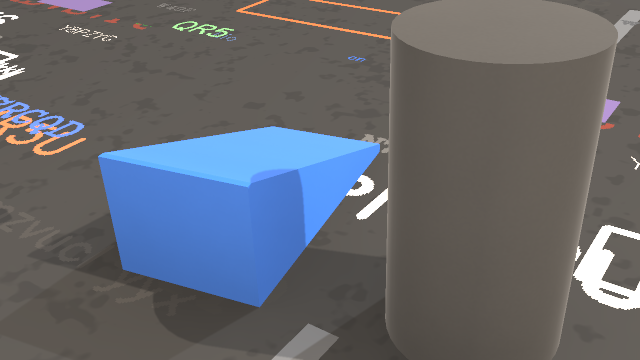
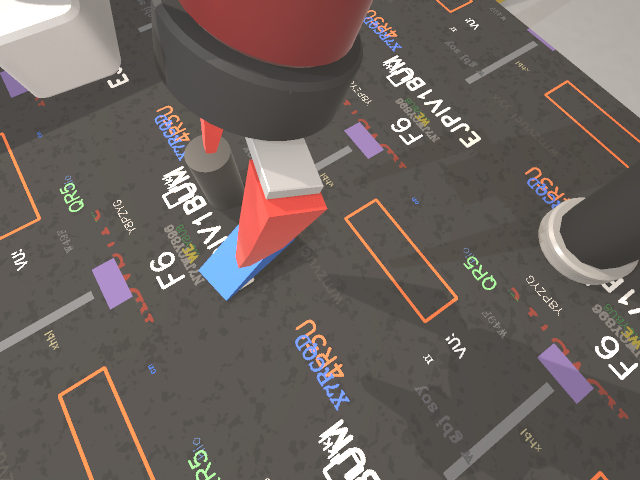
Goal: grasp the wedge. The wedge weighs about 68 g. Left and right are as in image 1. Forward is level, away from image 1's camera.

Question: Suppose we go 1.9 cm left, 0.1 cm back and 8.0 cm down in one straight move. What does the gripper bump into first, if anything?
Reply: Nothing
